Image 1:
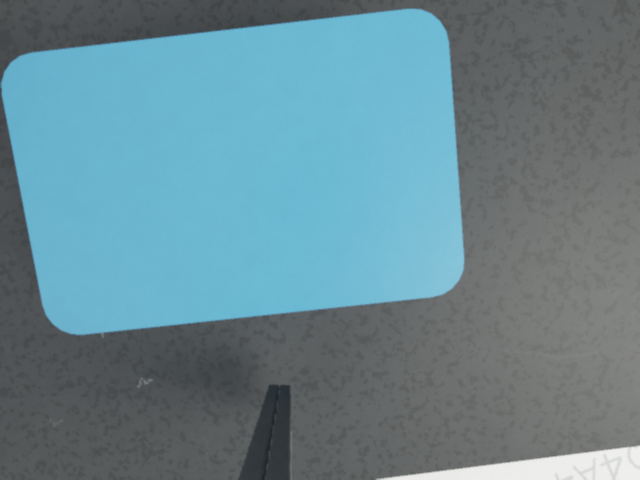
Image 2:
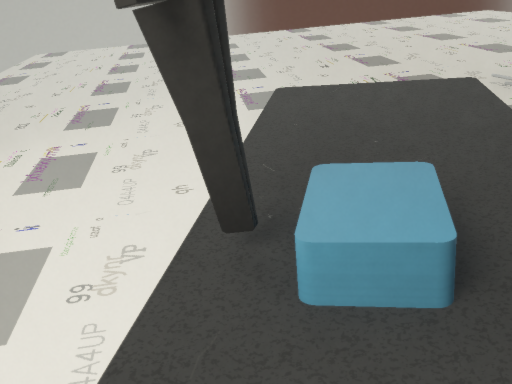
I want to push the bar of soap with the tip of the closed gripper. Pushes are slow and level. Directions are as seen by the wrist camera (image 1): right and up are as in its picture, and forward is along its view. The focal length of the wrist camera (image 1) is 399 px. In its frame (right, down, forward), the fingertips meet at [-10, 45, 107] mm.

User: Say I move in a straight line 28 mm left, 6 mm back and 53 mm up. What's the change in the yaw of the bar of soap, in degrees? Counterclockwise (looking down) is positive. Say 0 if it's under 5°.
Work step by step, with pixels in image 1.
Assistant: The push goes from [280, 408] to [165, 206].
In image 1, it goes mostly up.
The center of mass is at [249, 181].
The push's line passes left of the center of mass.
Pushing up, left of the center of mass, turns it clockwise.
Answer: -32

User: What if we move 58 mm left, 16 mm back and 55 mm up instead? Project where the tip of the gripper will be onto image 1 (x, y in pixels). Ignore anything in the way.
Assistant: [17, 197]

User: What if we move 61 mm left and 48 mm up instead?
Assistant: [53, 229]

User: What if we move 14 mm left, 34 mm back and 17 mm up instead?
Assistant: [183, 390]
